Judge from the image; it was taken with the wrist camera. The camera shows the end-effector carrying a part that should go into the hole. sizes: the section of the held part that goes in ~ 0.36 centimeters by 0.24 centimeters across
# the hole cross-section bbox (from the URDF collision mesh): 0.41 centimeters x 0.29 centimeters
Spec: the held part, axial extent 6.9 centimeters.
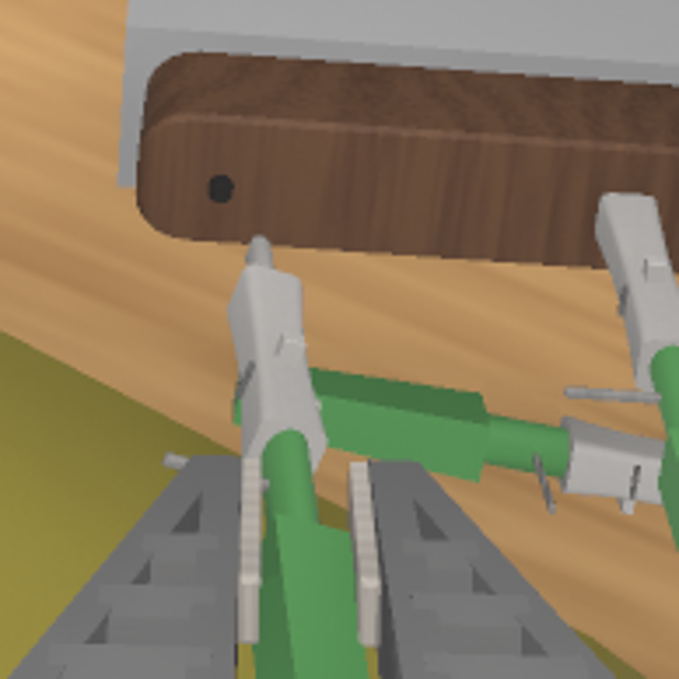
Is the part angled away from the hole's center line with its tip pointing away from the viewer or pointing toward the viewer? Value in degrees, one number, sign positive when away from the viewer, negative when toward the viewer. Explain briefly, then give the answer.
If it were straight, the part would be seen about 44° from end-on
It's seen about 37° from end-on
Its rear end leans 44 - 37 = 7° toward the viewer, so its tip points away from the viewer
=> 7
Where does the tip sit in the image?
(257, 244)
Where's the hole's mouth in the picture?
(221, 189)
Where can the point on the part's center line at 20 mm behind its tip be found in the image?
(275, 383)
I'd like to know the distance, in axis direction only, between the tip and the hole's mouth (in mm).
9.9 mm
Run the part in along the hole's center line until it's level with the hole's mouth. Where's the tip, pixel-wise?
(258, 178)
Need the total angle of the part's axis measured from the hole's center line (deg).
9°
